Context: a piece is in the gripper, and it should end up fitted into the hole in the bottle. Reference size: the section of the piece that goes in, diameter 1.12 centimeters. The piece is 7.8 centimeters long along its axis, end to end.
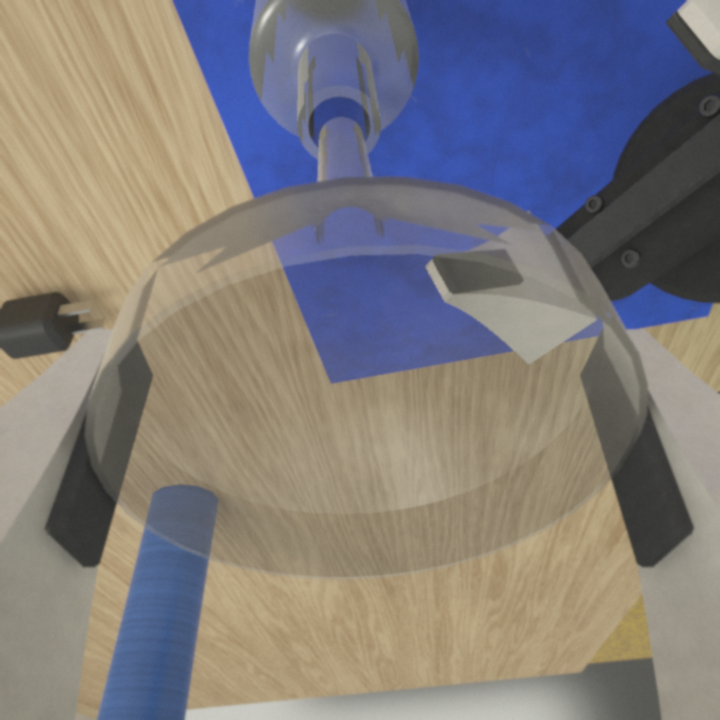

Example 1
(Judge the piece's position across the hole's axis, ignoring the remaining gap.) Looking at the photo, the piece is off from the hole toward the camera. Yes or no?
No
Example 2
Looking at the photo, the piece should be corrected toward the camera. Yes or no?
Yes
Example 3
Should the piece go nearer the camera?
Yes
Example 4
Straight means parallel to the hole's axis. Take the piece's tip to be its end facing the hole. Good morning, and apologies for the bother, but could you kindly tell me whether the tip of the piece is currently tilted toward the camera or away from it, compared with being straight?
Away
